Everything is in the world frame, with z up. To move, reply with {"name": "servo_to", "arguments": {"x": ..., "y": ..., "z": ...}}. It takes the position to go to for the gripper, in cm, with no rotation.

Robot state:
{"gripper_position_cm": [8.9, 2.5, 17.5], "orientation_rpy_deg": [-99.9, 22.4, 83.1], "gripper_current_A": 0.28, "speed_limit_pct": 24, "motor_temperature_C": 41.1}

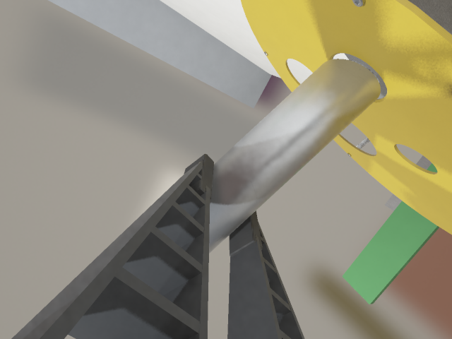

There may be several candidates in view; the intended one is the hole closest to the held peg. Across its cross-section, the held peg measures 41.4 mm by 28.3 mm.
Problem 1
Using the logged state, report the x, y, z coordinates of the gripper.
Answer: [8.9, 2.5, 17.5]
